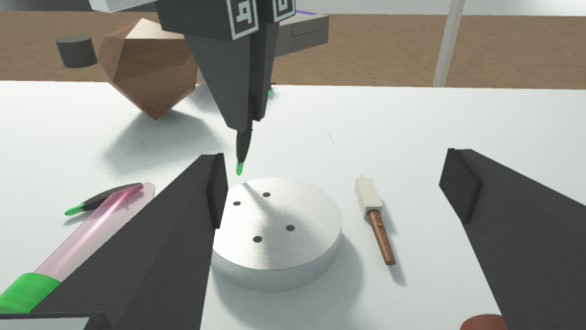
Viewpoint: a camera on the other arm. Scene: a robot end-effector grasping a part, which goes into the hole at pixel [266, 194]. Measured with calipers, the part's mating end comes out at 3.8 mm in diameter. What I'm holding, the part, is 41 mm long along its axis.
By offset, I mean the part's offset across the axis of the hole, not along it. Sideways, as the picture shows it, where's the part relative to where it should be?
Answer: Too far left
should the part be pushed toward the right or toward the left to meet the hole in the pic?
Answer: toward the right
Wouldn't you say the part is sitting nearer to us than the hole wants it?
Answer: No
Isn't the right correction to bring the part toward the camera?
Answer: Yes
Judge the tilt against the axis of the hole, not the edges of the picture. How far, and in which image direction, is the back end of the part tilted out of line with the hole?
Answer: 12° to the right
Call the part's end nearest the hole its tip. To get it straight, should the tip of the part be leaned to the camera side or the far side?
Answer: Lean it 9° to the far side.
